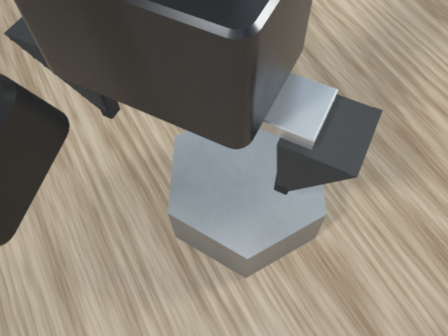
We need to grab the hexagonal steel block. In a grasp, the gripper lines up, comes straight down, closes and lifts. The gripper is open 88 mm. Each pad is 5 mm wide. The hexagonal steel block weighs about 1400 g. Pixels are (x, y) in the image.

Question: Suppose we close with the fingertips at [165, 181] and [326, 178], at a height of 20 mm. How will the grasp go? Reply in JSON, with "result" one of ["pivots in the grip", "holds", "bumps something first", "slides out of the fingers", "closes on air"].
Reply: {"result": "holds"}
